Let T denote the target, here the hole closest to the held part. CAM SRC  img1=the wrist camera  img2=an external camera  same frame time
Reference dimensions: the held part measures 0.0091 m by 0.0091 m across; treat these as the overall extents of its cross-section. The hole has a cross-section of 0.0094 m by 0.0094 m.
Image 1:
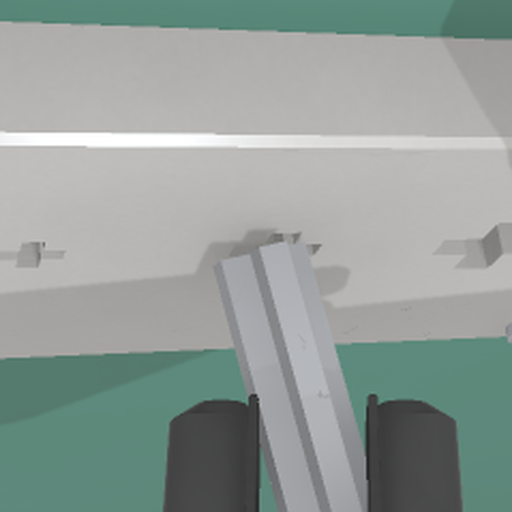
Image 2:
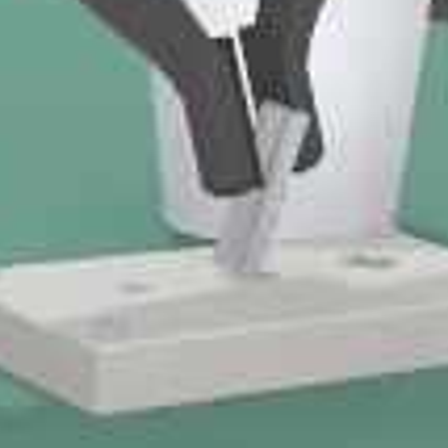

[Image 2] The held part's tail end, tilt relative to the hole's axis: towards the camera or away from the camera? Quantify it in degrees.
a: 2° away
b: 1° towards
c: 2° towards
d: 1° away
c

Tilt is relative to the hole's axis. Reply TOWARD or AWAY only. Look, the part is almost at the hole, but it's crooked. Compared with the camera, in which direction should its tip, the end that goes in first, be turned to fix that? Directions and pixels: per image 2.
TOWARD

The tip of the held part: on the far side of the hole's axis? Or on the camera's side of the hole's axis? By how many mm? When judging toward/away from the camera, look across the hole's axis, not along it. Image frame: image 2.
0.8 mm to the far side

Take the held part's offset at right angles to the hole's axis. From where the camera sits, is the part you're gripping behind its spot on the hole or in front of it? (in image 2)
Behind

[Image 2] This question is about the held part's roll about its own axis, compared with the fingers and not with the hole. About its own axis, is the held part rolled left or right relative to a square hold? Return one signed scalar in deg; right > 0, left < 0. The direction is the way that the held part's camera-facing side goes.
-20

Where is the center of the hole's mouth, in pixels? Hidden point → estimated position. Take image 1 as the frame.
(275, 250)

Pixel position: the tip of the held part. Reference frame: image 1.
(259, 253)

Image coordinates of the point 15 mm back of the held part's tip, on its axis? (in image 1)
(299, 401)

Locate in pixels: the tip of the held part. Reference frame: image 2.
(235, 265)

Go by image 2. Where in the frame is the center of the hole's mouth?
(255, 274)

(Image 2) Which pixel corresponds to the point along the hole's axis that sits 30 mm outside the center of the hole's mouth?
(260, 110)

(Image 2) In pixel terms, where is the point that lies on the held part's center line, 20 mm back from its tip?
(268, 162)

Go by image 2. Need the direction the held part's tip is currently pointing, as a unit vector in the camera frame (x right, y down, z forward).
[-0.32, 0.92, 0.22]

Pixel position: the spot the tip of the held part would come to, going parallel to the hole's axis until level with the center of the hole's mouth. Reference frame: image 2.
(235, 273)

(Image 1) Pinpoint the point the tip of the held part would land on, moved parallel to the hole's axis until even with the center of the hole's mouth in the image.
(257, 241)
